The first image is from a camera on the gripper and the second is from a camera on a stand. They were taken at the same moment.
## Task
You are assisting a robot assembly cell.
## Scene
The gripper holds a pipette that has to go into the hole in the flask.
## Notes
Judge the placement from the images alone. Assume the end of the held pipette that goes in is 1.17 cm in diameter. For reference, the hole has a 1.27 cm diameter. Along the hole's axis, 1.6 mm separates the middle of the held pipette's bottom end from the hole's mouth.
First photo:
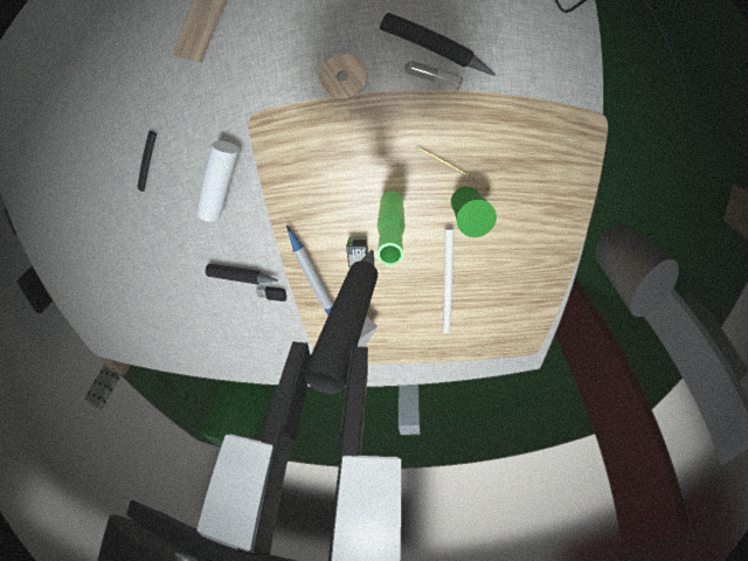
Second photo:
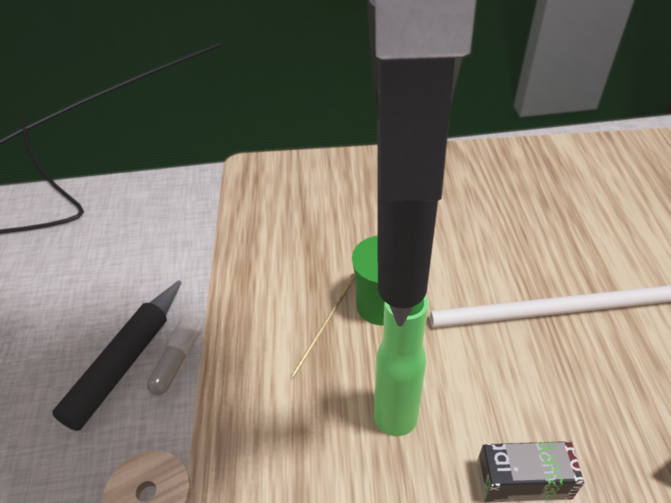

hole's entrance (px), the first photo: (390, 254)
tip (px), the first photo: (372, 251)
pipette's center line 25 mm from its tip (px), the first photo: (362, 275)
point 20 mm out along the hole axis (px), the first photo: (389, 274)
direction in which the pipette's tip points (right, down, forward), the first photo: [0.16, -0.57, 0.81]
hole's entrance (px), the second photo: (406, 301)
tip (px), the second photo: (400, 323)
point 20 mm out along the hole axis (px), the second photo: (409, 264)
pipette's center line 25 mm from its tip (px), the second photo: (402, 283)
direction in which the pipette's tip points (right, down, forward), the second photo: [0.06, 0.59, 0.81]
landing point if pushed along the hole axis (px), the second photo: (399, 326)
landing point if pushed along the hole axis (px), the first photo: (372, 249)
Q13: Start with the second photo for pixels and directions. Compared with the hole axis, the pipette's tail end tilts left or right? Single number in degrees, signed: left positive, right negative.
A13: 0.6
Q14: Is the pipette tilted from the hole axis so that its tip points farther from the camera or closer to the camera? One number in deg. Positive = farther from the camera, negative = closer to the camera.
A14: 6.9
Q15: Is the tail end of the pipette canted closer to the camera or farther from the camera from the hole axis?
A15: closer
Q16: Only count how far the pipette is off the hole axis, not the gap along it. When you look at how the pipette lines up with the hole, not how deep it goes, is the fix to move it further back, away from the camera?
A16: Yes
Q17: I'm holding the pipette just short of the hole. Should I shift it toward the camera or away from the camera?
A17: I should shift it away from the camera.
